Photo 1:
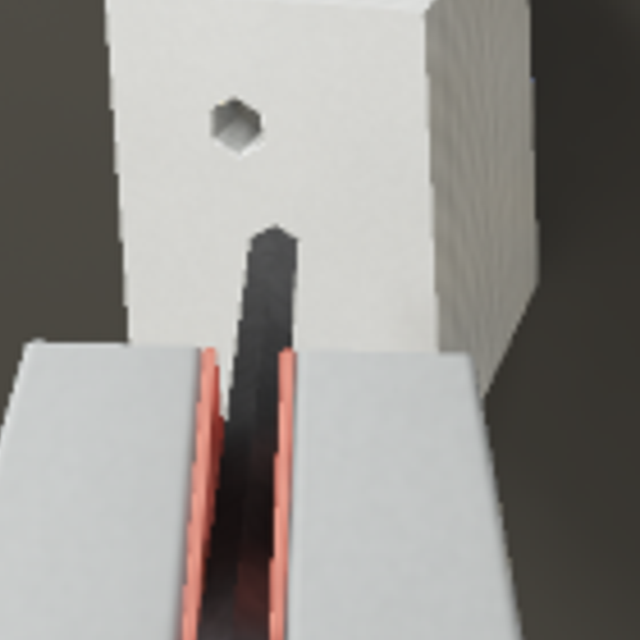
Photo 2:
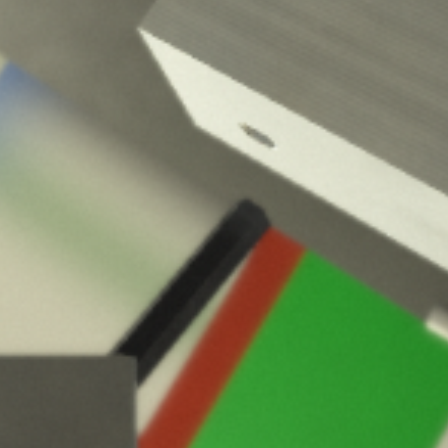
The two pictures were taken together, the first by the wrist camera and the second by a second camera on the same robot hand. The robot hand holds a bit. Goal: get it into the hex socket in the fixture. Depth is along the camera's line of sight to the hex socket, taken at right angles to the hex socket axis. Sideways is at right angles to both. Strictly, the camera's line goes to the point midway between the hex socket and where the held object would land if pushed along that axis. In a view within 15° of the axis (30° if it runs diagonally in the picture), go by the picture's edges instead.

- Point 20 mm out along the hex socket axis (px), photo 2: (143, 319)

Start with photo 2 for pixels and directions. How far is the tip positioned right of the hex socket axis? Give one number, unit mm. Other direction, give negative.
3
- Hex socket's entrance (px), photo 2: (258, 136)
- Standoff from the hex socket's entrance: 7 mm

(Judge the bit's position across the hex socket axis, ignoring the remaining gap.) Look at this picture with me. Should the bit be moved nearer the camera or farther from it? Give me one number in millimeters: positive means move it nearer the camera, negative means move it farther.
-7 mm

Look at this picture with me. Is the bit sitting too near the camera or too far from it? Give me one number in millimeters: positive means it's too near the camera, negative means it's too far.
+7 mm

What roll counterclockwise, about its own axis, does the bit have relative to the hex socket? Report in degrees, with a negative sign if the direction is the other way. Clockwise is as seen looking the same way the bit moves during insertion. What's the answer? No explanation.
-4

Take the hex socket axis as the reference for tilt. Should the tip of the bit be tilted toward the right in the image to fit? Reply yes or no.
no
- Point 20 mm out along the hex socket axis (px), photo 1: (113, 254)
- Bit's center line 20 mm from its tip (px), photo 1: (258, 405)
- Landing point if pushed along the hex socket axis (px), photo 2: (297, 143)
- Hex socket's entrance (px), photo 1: (236, 127)

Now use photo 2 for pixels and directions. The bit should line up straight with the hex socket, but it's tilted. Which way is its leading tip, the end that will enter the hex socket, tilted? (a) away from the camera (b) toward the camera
a

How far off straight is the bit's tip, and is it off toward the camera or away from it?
17°, away from the camera
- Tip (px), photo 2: (255, 211)
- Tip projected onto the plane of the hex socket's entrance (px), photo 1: (310, 203)
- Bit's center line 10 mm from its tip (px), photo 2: (186, 294)
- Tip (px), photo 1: (274, 249)

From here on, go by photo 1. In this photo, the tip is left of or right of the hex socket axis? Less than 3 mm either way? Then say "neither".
Right

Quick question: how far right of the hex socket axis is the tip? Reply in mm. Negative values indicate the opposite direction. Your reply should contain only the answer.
8
